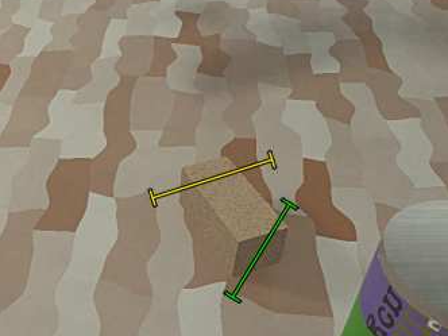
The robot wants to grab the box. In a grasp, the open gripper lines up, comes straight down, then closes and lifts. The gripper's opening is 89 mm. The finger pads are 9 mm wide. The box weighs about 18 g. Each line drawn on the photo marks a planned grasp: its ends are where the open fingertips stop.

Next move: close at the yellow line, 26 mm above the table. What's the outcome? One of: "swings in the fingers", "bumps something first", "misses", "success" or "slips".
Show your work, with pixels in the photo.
Open fingertips: (152, 197) and (272, 159)
Way in: clear.
The fingers overlap it by 3 mm from their tips.
Width at the pads: 32 mm
Once gripped, the pads press on it about 5° from head-on.
Weight: about 18 g
Center of mass: (229, 213), 23 mm horizontally from the middle of where it's gripped
The pads can hold that.
Answer: success
